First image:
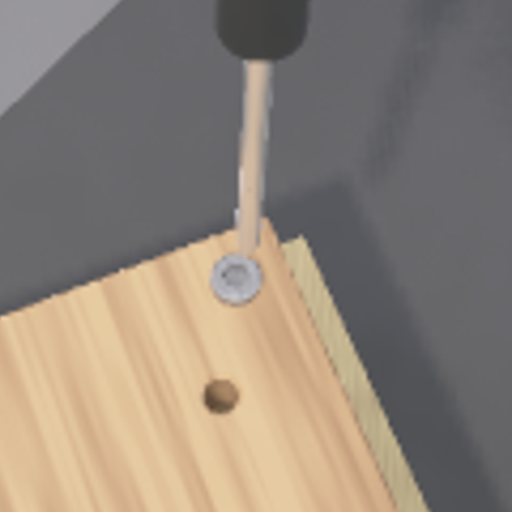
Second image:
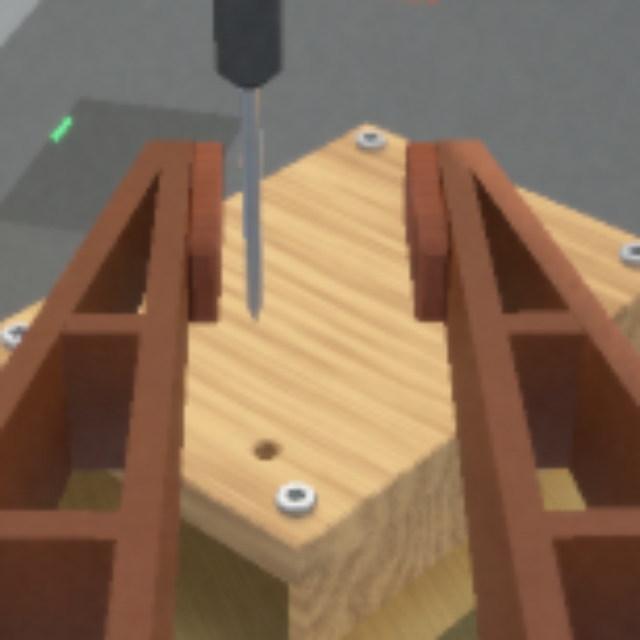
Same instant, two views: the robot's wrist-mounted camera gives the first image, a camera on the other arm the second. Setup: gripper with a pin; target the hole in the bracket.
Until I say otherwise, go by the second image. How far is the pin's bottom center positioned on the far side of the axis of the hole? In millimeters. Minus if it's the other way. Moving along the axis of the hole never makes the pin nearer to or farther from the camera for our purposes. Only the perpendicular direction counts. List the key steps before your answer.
The second image: bottom at (255, 323), hole at (266, 449)
The first image: bottom at (247, 258), hole at (220, 393)
Let g be the gap along the axis, d the offset away from the second image's camera, and s the offset to the right in the second image
s ≈ -1.1 mm
In the second image it looks 14.3 mm out along the axis: 0.78 g + 0.62 d = 14.3
In the first image it looks 10.9 mm out along the axis: 0.4 g - 0.82 d + 0.42 s = 10.9
Solving: g = 21.1 mm, d = -3.5 mm
=> -3.5
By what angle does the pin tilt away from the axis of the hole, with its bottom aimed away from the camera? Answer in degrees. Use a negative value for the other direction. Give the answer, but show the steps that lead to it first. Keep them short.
If it were straight, the pin would be seen about 56° from end-on
It's seen about 51° from end-on
Its tail end leans 56 - 51 = 5° closer to the camera, so its bottom points farther from the camera
=> 5
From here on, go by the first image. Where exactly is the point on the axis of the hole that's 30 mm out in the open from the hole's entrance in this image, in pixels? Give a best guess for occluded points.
(215, 241)
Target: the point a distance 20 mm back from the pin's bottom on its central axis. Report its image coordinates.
(255, 128)
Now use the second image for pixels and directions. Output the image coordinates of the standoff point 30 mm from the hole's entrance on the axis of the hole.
(264, 239)
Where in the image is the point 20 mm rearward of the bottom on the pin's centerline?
(251, 177)
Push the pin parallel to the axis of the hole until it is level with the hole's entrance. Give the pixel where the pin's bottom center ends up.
(257, 468)
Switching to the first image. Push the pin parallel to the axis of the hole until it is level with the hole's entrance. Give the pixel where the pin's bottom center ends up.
(248, 363)
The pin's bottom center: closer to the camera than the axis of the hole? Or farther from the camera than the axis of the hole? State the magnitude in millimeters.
2.8 mm farther
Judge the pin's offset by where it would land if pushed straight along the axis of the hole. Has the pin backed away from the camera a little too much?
Yes
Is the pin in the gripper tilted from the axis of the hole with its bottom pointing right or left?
Left
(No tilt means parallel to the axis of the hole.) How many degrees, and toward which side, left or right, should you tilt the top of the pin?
2 degrees, left
